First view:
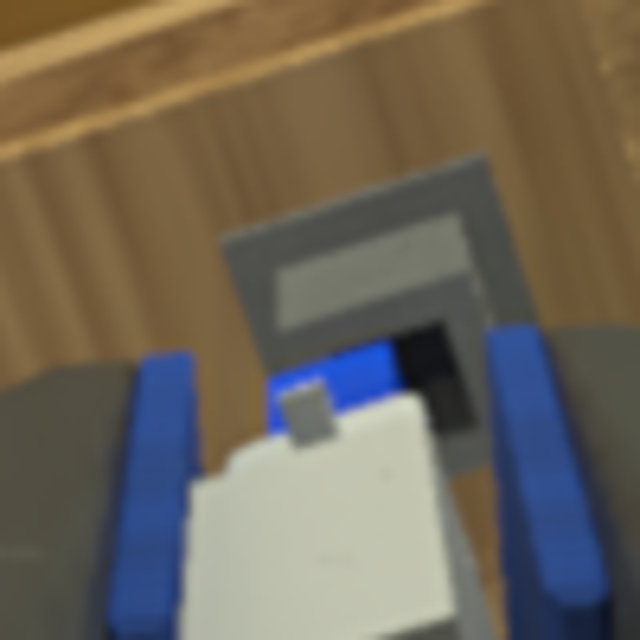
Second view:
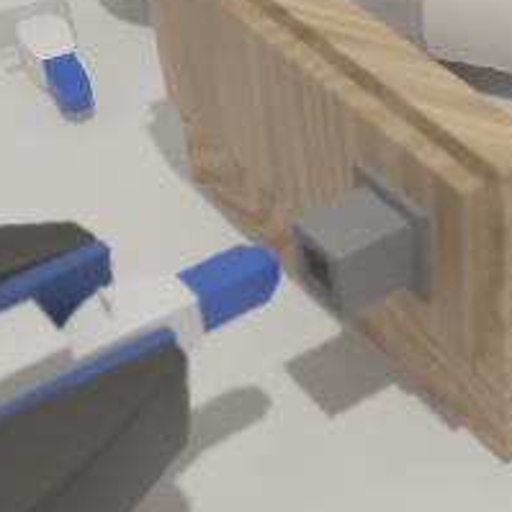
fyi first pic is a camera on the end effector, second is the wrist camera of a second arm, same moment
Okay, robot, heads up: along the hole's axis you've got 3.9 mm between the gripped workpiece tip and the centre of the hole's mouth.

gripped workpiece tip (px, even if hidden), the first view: (345, 398)
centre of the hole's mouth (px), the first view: (404, 391)
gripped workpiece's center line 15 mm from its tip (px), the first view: (355, 527)
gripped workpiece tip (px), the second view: (273, 263)
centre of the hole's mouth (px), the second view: (317, 270)
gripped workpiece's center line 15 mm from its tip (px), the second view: (144, 326)
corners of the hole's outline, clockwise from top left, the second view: (301, 239), (328, 264), (333, 300), (306, 275)
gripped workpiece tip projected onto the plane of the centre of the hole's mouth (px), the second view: (304, 247)
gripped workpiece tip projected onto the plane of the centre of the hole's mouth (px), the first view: (343, 370)
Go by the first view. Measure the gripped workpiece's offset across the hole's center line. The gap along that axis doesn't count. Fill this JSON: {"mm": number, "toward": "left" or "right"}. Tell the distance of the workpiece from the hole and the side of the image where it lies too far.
{"mm": 2.4, "toward": "left"}
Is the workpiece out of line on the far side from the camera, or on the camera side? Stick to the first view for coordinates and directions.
On the camera side, 1.2 mm.
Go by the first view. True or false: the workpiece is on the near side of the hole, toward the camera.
True
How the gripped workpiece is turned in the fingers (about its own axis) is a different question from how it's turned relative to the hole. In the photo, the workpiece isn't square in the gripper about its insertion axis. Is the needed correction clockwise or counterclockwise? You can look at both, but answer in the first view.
Clockwise
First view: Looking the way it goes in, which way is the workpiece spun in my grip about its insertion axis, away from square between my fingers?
Counterclockwise
